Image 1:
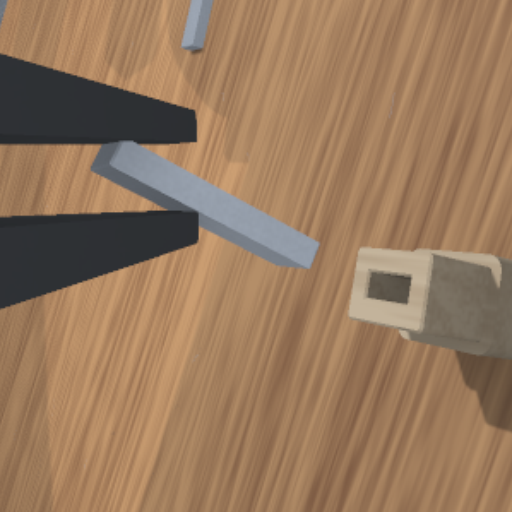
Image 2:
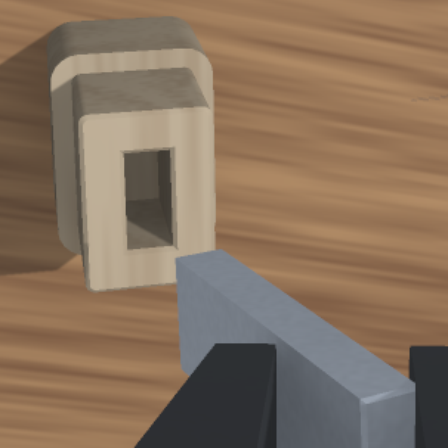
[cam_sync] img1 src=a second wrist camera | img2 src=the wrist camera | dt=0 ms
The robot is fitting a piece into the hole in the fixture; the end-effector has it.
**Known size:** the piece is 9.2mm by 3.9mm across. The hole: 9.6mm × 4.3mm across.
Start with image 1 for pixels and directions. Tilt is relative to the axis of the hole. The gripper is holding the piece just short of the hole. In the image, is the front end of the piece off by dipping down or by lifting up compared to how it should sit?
down
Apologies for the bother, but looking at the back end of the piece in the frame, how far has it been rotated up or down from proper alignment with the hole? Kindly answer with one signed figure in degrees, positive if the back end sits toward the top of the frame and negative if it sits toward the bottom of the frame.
+14°
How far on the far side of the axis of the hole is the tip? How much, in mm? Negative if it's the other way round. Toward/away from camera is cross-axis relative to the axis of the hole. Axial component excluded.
-1.7
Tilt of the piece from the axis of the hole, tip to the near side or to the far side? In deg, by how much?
6° to the near side
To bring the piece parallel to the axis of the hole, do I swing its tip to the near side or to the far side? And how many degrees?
6° to the far side
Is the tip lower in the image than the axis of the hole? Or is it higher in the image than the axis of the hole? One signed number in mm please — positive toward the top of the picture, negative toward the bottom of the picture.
2.2
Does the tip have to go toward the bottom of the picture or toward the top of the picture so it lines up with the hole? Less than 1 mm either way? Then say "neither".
Down
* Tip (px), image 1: (299, 255)
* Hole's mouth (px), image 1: (386, 287)
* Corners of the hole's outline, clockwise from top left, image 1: (369, 271), (410, 276), (405, 304), (365, 297)
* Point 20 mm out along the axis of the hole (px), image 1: (285, 268)
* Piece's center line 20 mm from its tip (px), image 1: (180, 193)
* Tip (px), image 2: (199, 307)
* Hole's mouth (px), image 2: (149, 201)
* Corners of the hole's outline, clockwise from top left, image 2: (124, 154), (170, 151), (173, 247), (127, 251)
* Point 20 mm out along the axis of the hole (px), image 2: (174, 293)
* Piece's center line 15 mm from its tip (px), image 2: (279, 372)
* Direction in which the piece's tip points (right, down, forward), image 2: [-0.47, -0.12, 0.87]
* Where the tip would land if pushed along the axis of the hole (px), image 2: (172, 217)
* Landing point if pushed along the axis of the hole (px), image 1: (396, 275)
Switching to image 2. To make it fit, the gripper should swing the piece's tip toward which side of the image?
Right
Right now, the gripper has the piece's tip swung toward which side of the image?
Left
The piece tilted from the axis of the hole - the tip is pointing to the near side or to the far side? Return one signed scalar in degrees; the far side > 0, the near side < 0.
2
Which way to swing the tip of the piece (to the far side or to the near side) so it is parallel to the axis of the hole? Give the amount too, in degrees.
2° to the near side
